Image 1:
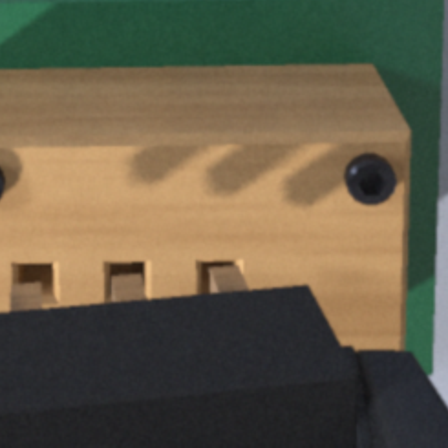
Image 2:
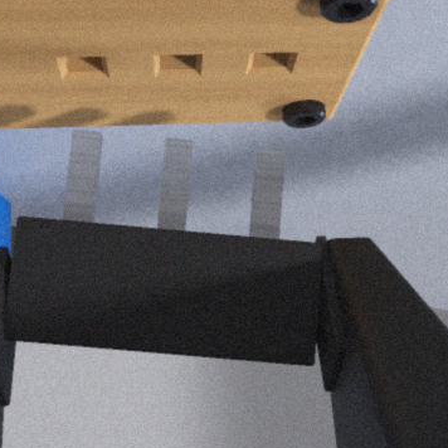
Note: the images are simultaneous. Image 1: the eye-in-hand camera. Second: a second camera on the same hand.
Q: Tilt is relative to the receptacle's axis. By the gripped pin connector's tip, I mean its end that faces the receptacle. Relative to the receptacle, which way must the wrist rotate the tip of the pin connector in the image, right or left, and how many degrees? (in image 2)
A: Left, 7 degrees
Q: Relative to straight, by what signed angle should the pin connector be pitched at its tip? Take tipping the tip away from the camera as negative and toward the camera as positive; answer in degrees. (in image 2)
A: -6°
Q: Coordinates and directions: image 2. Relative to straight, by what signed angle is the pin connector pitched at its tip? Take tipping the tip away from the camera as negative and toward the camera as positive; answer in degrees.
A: +6°
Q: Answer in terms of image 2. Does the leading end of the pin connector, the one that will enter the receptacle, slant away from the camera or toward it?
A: toward
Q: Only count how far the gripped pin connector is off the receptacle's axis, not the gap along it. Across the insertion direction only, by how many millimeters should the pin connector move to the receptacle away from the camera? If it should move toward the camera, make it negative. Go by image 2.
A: -5.2 mm
